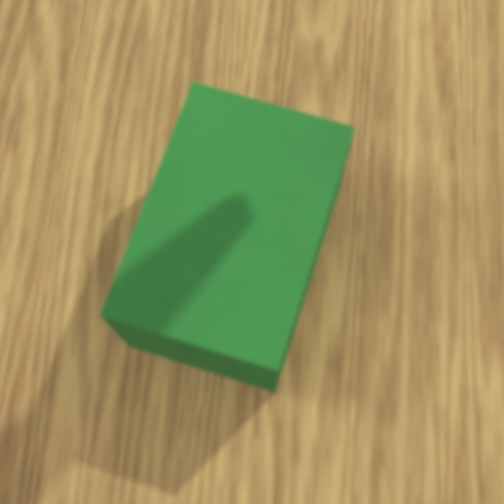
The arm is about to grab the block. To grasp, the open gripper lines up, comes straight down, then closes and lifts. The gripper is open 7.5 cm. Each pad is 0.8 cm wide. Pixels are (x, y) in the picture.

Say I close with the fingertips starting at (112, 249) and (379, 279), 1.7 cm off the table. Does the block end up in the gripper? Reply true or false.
true
